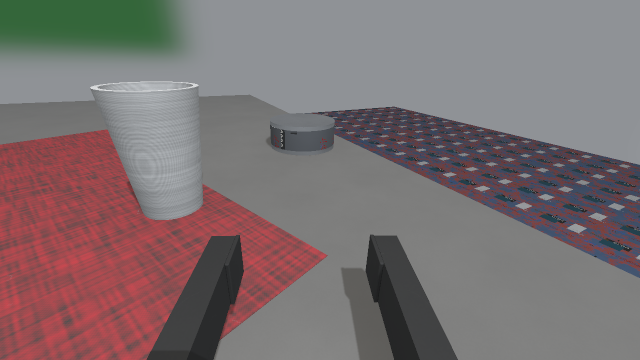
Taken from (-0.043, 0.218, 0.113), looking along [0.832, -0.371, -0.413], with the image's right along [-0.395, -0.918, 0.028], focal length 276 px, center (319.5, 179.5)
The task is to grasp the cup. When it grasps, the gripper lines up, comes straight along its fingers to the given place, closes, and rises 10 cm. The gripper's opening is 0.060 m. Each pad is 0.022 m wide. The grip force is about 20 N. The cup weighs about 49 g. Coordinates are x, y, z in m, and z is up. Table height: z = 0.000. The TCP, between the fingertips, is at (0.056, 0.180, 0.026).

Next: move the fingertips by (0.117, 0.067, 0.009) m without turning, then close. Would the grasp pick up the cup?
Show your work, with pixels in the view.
Open fingertips: (120, 167) and (204, 168)
Their height above the table: 0.035 m
Way in: clear.
The fingers overlap it by 0.020 m from their tips.
Width at the pads: 0.049 m
Once gripped, the pads press on it about 10° from head-on.
Weight: about 49 g
Center of mass: (162, 152)
The pads can hold that.
Answer: Yes.

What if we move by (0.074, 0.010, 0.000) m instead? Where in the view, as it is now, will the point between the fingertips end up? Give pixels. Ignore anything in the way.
(254, 191)

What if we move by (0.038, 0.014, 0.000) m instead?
(259, 219)
